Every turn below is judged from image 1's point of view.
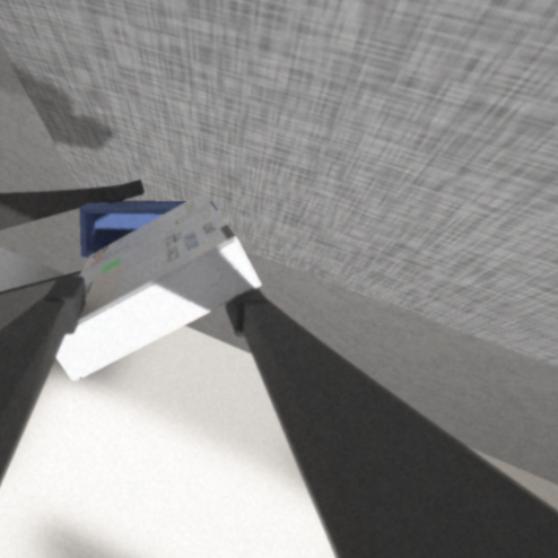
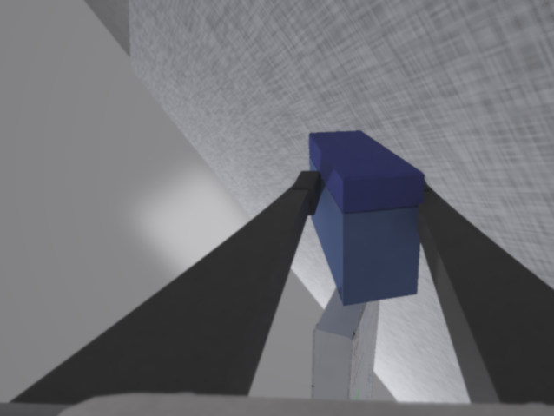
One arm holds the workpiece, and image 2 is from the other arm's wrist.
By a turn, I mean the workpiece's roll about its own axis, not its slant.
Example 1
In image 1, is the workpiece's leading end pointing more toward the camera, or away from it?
Away
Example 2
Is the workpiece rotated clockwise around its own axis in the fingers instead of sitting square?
No
